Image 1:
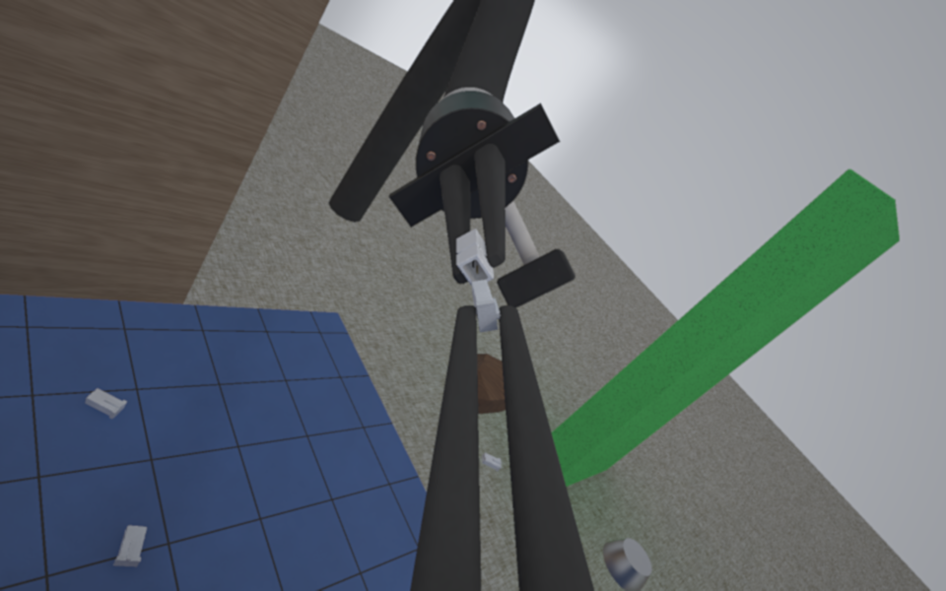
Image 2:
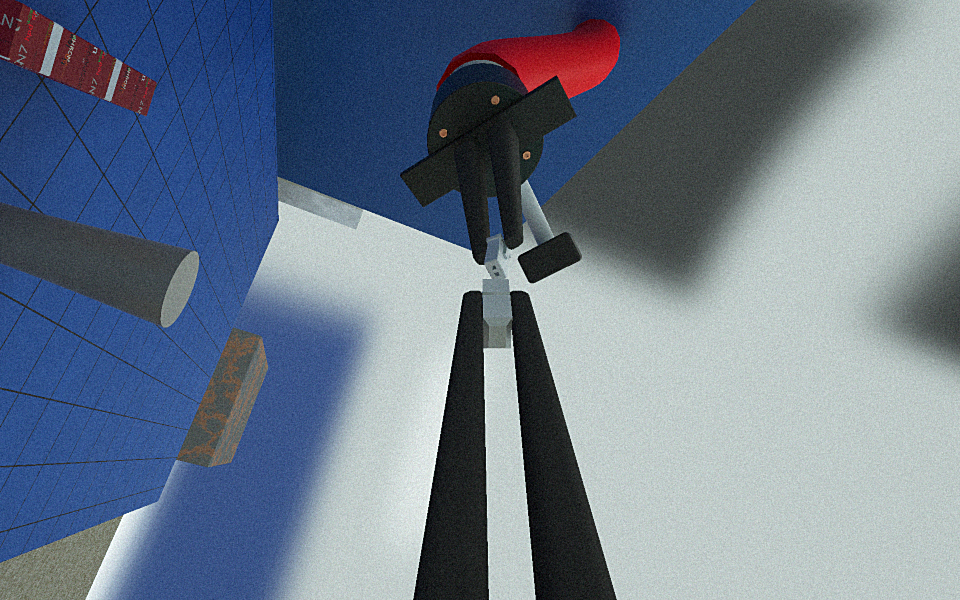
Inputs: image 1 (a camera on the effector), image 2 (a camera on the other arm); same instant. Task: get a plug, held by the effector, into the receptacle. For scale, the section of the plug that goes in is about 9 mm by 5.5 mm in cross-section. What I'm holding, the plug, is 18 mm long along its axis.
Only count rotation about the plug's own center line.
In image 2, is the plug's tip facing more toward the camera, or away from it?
Toward

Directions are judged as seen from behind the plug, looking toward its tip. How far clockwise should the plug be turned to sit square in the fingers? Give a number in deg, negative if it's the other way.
7

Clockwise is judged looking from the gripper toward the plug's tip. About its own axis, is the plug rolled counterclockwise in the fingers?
Yes
